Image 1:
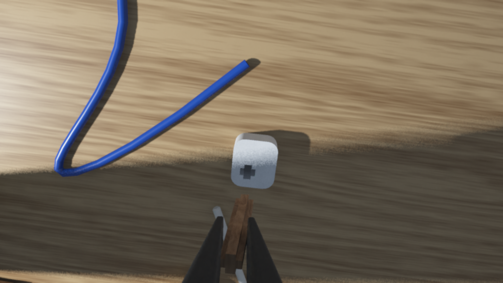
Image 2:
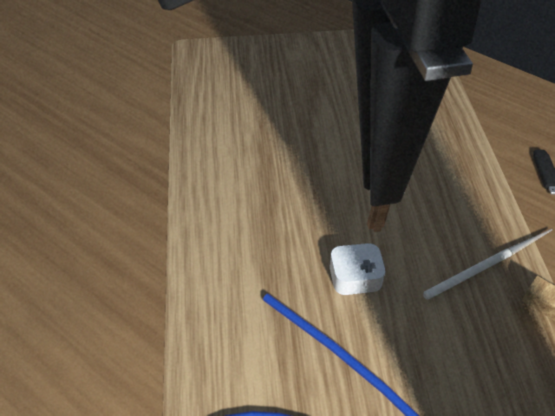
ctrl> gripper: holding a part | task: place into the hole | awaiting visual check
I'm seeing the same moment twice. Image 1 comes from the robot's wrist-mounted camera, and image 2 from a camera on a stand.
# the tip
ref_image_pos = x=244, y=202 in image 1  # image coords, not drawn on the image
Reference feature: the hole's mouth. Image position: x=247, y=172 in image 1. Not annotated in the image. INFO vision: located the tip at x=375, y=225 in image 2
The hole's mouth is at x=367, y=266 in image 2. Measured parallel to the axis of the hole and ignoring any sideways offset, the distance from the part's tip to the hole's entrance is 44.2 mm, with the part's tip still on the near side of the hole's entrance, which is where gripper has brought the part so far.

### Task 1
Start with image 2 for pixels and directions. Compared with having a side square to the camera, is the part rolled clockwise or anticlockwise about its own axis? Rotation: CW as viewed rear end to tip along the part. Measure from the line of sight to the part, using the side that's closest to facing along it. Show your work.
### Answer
Across its tip, its midline runs from x=367, y=226 to x=382, y=224
Square to the camera, that would run from x=367, y=223 to x=383, y=227
So it's rolled about 28° anticlockwise
Answer: Anticlockwise
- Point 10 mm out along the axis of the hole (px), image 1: x=246, y=178
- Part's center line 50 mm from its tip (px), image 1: x=231, y=259
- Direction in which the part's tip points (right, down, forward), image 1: [0.09, -0.33, 0.94]
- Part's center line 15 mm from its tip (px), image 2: x=379, y=211
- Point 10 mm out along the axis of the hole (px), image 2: x=369, y=257
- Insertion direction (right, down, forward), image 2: [0.00, 0.65, 0.76]
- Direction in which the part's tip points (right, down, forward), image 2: [-0.03, 0.60, 0.80]
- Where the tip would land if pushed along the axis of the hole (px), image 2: x=367, y=265
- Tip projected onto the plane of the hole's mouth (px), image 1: x=247, y=172
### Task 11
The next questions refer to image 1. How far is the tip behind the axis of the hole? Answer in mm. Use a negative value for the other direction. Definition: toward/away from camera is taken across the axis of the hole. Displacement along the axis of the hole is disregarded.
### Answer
-0.1
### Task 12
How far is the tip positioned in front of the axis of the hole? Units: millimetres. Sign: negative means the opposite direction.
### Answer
+0.1
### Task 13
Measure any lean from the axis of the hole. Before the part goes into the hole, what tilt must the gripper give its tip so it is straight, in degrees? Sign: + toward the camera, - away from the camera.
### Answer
-2°
